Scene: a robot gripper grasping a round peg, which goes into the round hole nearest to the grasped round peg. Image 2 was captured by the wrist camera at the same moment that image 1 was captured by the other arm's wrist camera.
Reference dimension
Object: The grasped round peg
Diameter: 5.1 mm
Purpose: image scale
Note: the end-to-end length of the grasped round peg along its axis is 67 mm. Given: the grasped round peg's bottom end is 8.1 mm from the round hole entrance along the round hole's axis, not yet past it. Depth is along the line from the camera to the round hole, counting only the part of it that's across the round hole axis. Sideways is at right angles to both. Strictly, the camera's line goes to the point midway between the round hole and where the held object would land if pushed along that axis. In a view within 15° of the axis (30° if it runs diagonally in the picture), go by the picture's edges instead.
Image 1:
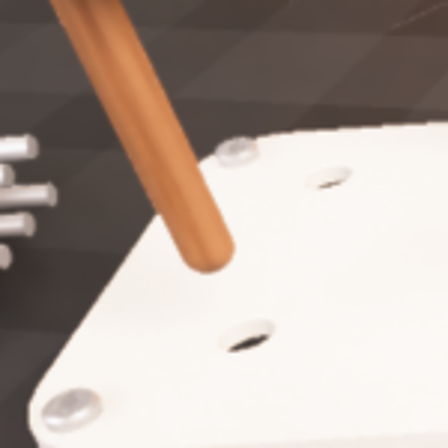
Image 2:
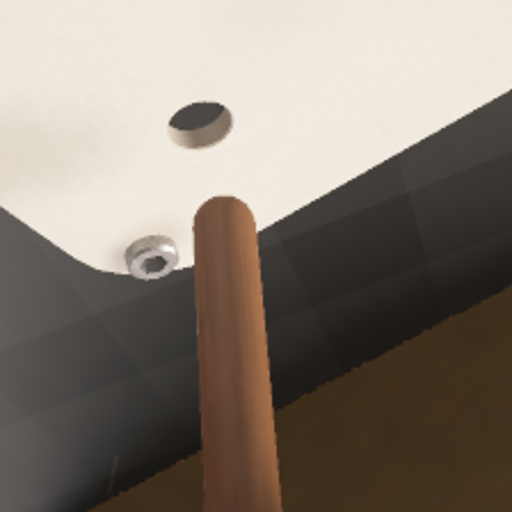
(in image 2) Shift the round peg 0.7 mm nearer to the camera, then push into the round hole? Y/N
No. Swing the round peg's back end 11° to the right, pivoting on its tip. Then make that move, and push it straight in.
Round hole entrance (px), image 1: x=246, y=333
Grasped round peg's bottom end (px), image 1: x=218, y=270
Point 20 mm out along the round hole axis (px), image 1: x=187, y=161
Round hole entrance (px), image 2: x=199, y=126
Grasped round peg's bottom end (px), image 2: x=222, y=202
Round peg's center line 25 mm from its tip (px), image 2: x=242, y=490
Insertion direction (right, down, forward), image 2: [-0.27, -0.74, 0.62]
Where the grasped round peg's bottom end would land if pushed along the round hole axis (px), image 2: x=200, y=132
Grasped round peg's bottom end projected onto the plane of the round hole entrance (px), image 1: x=241, y=337

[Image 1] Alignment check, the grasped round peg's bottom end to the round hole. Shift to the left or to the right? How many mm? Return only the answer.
Right, 0.5 mm
